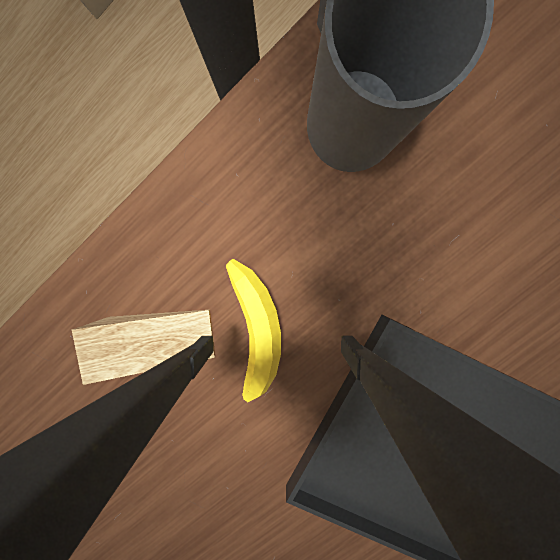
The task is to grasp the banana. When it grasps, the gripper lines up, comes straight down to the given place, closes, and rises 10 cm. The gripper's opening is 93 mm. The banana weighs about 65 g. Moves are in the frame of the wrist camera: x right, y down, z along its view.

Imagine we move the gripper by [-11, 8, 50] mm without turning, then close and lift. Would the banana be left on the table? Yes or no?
No

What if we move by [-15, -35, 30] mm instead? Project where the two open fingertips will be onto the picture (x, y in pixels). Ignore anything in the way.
[208, 292] and [313, 292]

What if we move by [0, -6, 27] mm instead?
[223, 326] and [331, 326]

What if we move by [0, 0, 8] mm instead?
[216, 340] and [337, 340]
